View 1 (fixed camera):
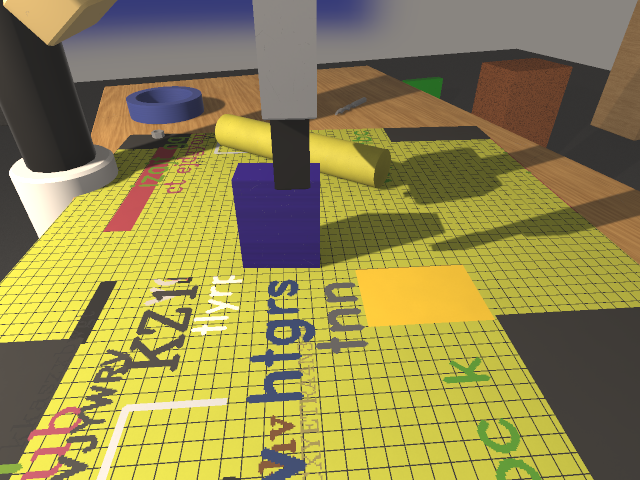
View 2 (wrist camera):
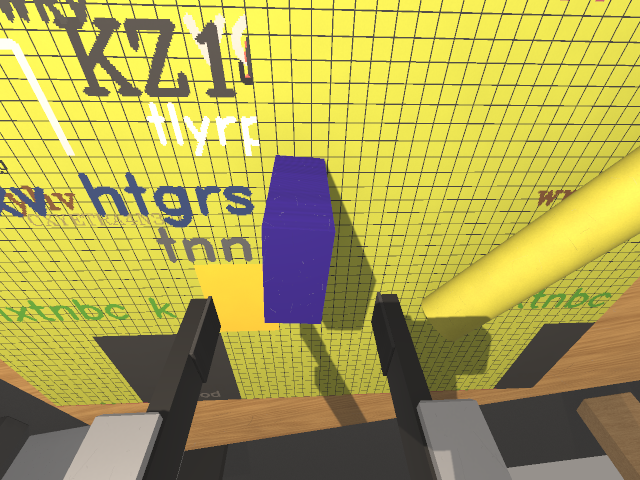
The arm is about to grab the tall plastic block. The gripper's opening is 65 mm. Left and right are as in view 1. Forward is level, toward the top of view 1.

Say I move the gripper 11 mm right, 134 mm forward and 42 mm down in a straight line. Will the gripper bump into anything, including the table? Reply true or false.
true
